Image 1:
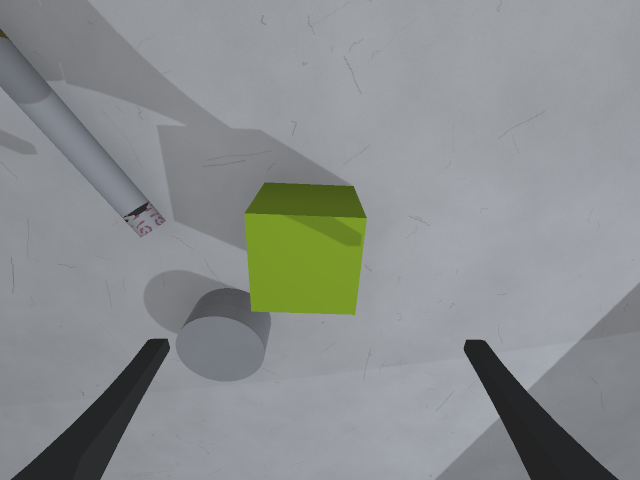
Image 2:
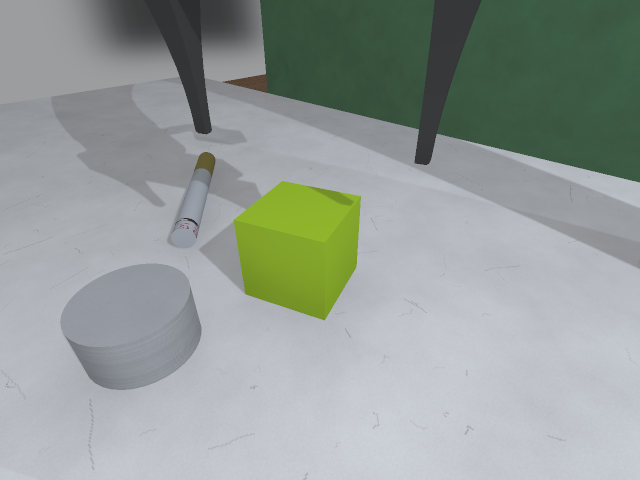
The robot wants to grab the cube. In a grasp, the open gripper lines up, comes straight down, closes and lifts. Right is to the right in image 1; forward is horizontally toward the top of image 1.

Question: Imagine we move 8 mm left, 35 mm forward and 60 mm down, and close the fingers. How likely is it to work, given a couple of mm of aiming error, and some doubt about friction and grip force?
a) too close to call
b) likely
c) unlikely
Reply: a

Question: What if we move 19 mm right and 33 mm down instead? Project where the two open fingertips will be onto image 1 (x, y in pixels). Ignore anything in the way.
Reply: (247, 286) and (474, 287)

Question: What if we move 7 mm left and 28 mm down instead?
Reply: (183, 294) and (420, 295)

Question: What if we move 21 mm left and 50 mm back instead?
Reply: (144, 434) and (388, 434)

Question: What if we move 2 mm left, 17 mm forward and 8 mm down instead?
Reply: (162, 287) and (457, 288)

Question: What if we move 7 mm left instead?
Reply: (148, 343) and (444, 344)

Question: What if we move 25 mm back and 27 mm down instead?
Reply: (208, 339) and (426, 340)
